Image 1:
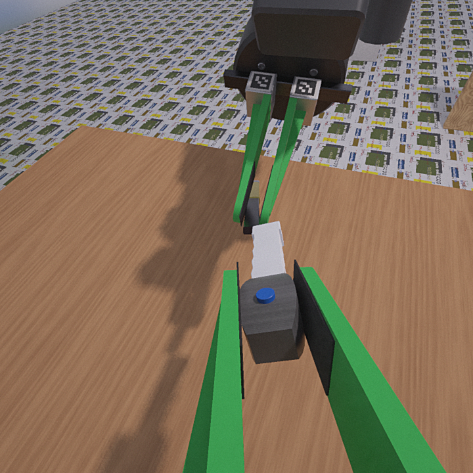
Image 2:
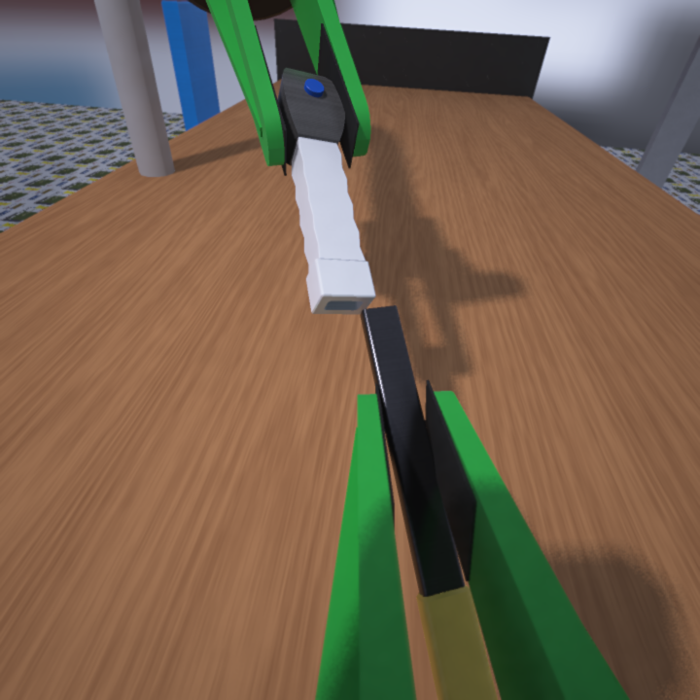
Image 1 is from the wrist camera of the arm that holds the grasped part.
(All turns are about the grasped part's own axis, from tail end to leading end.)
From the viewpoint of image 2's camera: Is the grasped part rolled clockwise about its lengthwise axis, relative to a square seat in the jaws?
Yes

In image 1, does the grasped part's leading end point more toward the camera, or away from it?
Away

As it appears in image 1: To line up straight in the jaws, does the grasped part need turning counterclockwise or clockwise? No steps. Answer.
Clockwise

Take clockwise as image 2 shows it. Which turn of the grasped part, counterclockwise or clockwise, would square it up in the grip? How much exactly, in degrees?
Counterclockwise, 13 degrees
